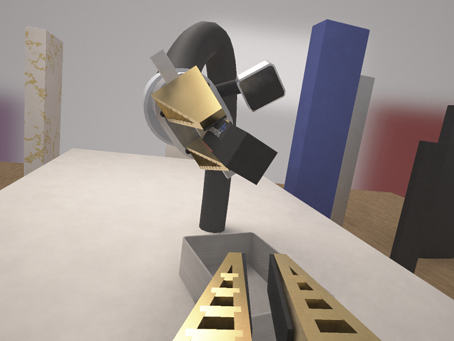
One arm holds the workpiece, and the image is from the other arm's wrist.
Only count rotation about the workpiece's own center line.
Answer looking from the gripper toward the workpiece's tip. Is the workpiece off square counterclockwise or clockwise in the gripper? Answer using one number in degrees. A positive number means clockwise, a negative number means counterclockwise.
25.4
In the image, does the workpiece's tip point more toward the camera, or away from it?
toward
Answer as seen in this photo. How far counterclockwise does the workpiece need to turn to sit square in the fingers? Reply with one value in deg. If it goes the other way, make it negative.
-25.4
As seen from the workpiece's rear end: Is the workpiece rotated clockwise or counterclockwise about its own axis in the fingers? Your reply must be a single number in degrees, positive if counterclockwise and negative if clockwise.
-25.4
